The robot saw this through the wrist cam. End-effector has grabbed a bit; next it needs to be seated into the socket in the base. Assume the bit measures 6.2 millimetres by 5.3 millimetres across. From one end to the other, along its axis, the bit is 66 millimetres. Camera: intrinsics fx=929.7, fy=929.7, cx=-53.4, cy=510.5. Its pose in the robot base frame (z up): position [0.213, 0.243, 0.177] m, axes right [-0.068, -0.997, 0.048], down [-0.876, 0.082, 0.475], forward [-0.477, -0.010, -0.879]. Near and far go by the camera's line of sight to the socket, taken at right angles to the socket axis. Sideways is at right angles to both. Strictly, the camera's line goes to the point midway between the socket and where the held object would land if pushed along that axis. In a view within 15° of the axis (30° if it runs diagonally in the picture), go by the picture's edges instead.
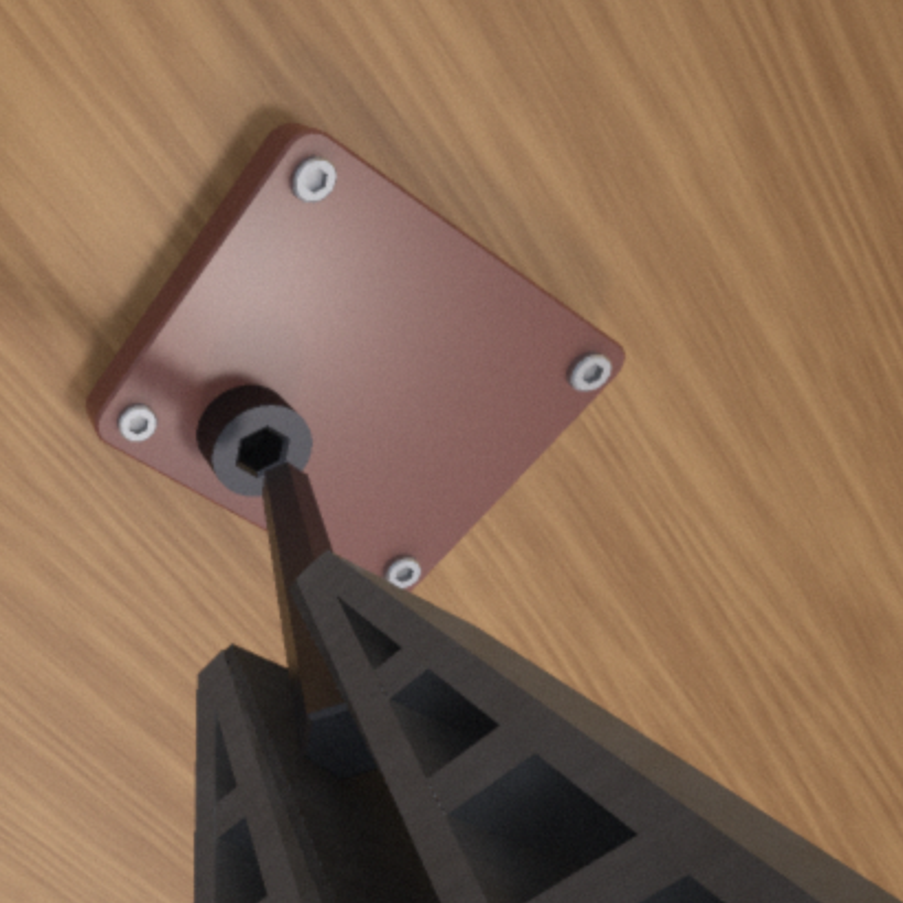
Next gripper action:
Swing the bit's rear end 6° right and 20° farther from the camera, pivoting on its leading end. Shift the bit 1.6 mm farther from the camera. Then push it straight in.
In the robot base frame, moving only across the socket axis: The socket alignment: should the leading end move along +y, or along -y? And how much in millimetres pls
-y, 1.3 mm
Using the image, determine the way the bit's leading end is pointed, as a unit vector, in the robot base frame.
[-0.20, -0.30, -0.93]
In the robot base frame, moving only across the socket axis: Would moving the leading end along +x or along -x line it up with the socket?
-x
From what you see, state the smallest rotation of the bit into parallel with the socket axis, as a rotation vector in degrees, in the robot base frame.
[18, -12, 0]
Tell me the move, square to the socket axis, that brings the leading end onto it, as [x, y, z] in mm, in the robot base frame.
[-1.0, -1.3, 0.0]
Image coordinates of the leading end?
(284, 483)
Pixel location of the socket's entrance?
(262, 452)
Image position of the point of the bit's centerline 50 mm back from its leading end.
(322, 643)
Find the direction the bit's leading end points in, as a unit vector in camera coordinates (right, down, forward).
[0.27, -0.29, 0.92]
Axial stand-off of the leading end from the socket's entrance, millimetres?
11.7 mm
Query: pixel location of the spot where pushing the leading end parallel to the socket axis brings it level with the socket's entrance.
(254, 446)
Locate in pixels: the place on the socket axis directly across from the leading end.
(293, 489)
